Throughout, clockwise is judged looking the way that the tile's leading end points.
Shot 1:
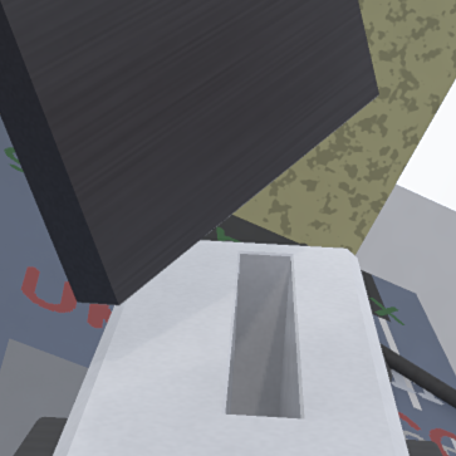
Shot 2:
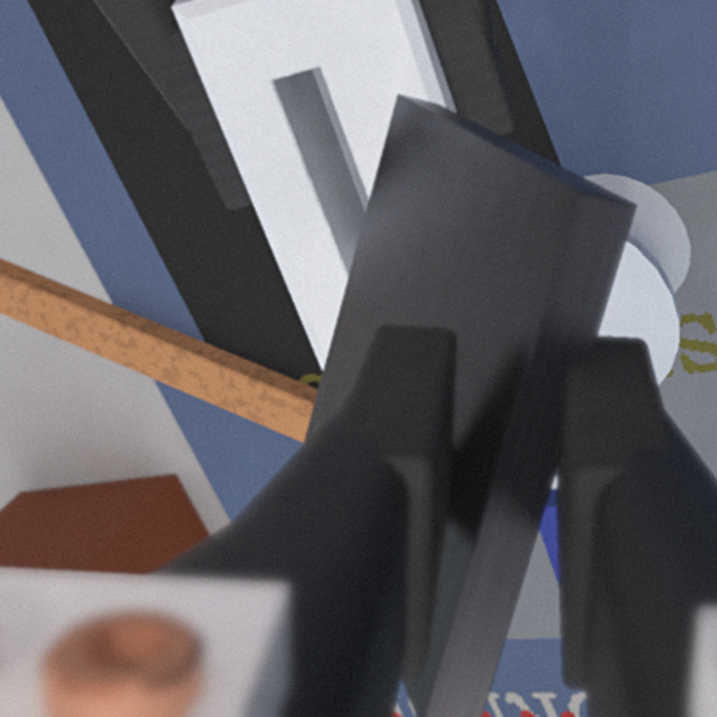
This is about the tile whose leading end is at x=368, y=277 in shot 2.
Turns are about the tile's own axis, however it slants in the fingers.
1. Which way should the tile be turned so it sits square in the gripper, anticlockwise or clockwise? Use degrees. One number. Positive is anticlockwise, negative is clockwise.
14
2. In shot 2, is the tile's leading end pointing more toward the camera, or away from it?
away
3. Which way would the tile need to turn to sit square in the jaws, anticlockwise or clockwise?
anticlockwise
